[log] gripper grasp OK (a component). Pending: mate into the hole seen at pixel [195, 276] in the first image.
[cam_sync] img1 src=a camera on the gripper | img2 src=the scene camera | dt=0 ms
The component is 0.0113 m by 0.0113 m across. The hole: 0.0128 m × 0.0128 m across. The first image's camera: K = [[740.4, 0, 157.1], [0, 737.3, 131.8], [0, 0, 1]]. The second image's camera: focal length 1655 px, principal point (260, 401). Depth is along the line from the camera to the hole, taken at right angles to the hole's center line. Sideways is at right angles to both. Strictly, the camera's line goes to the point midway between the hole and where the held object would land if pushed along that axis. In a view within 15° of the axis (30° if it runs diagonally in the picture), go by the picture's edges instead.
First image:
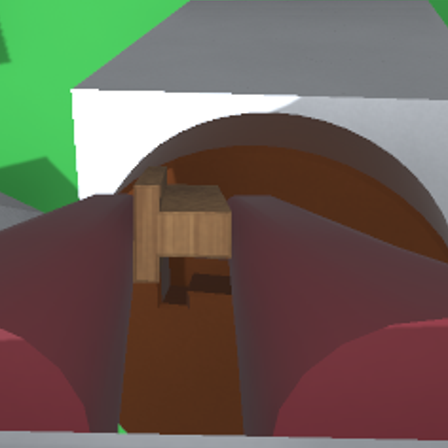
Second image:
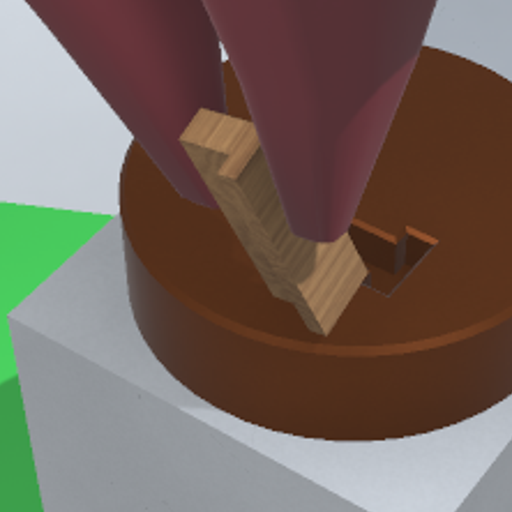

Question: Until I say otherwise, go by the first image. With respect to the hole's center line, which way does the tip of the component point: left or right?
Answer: Left

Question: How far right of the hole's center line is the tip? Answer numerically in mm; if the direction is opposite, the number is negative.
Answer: -7.1

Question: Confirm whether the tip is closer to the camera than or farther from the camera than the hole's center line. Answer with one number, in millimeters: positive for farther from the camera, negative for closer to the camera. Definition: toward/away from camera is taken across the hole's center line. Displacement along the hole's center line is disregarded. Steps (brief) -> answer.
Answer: The first image: tip at (182, 200), hole at (195, 276)
The second image: tip at (315, 294), hole at (373, 249)
Let g be the gap along the axis, d the offset away from the first image's camera, and s the offset to the right in the first image
s ≈ -7.1 mm
In the first image it looks -10.6 mm out along the axis: 0.52 g + 0.86 d + 0.04 s = -10.6
In the second image it looks -7.8 mm across the axis (right is positive): 0.79 d - 0.61 s = -7.8
Solving: g = 5.6 mm, d = -15.4 mm
Answer: -15.4

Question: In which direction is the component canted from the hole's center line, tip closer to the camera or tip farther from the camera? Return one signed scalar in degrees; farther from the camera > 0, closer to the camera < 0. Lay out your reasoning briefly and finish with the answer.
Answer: If it were straight, the component would be seen about 26° from end-on
It's seen about 6° from end-on
Its back end leans 26 - 6 = 20° closer to the camera, so its tip points farther from the camera
Answer: +20
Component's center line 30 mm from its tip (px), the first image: (182, 227)
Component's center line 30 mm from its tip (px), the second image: (240, 161)
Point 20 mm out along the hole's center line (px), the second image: (379, 146)
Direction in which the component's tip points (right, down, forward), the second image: [0.34, 0.51, 0.79]
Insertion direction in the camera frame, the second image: [0.01, 0.65, 0.76]
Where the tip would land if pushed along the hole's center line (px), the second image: (315, 320)
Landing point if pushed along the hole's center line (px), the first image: (189, 188)
